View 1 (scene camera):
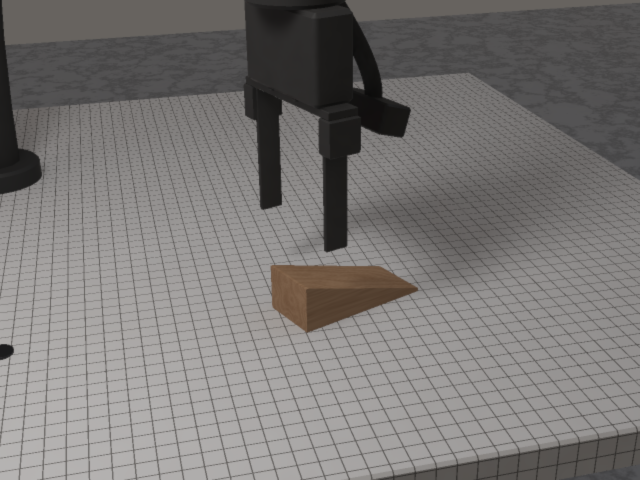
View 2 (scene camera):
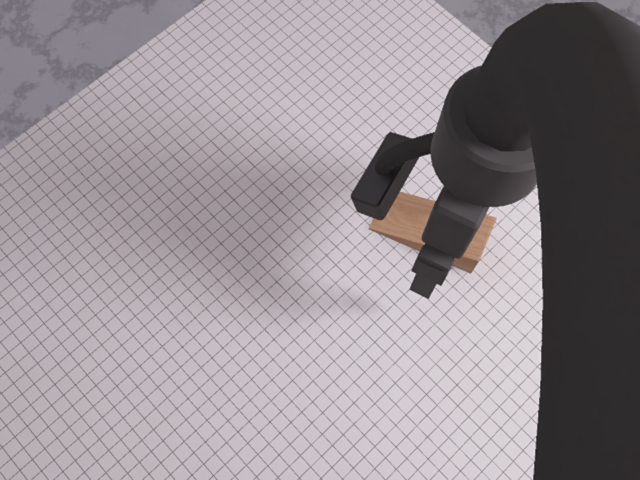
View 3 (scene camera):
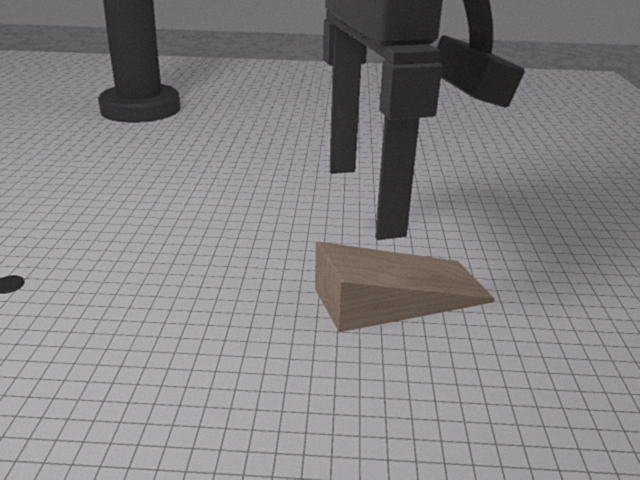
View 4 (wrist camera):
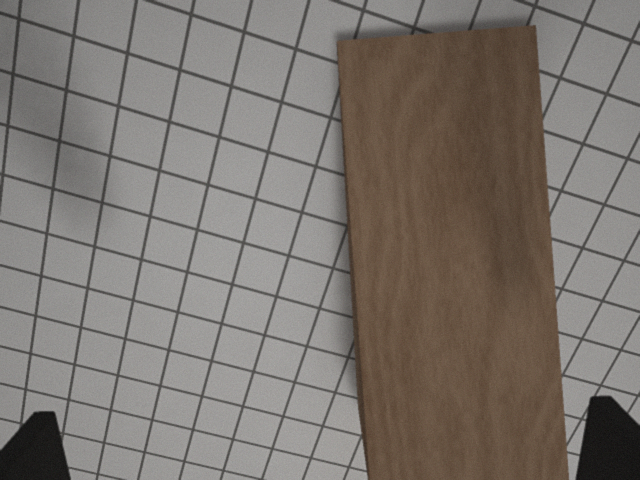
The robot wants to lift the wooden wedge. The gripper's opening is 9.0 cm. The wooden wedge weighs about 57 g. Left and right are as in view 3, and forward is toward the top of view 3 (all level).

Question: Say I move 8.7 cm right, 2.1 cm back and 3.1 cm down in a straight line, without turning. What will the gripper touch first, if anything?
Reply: Nothing
